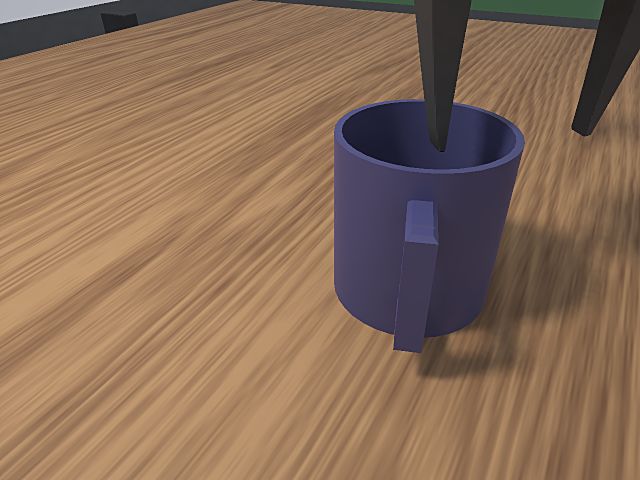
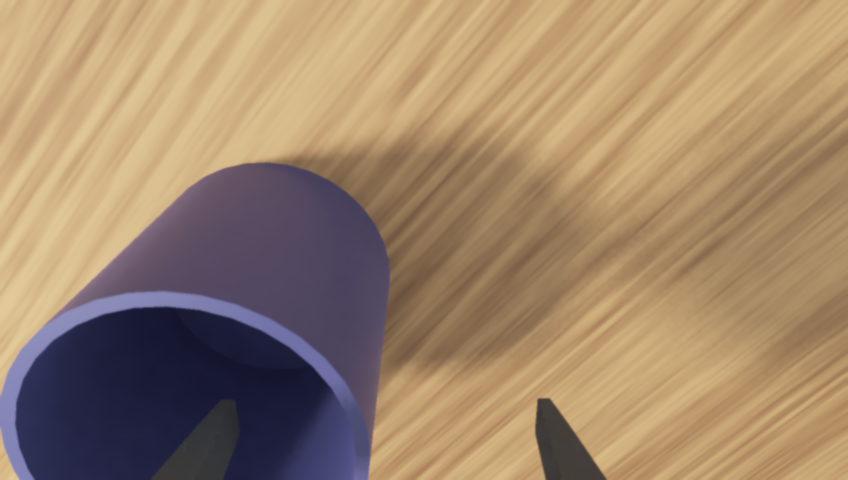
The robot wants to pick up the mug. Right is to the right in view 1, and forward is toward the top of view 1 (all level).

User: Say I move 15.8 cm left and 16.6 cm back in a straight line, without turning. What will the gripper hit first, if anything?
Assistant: The mug
